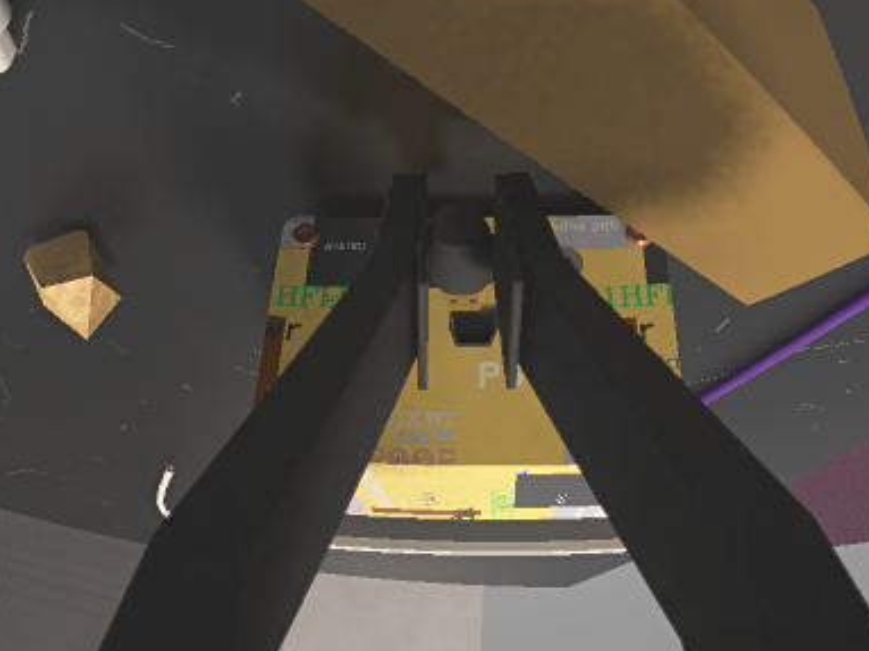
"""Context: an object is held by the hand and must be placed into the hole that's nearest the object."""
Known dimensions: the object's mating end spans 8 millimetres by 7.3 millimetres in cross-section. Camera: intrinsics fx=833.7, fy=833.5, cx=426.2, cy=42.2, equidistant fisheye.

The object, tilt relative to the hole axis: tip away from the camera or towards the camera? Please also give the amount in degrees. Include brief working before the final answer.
Tip at (463, 293)
30 mm back along its center line: (458, 227)
If it were straight, that would be at (455, 206)
The difference has a component of 20.4 px towards the camera
At about 5.27 px/mm, that's 20.4 / 5.27 = 3.9 mm
Its tail end leans asin(3.9 / 30) = 7° that way, so its tip points away from the camera
Answer: away, 7 deg
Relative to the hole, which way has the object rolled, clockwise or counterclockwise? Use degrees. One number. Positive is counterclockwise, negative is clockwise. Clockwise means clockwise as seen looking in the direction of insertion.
3
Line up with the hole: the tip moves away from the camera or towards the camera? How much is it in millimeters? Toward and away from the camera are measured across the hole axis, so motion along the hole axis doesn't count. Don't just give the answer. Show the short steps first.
Tip at (463, 293), hole at (473, 325)
Gap along the axis ≈ 11.7 mm
Pushed straight in, it lands at (466, 319)
Its miss has a component of 6.5 px away from the camera
Scale that way ≈ 4.43 px/mm
Offset = 6.5 / 4.43 = 1.5 mm
Answer: towards, 1.5 mm
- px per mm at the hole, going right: 5.0
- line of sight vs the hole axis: 25 deg
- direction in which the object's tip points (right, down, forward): [0.07, 0.61, 0.79]
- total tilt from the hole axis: 7 deg
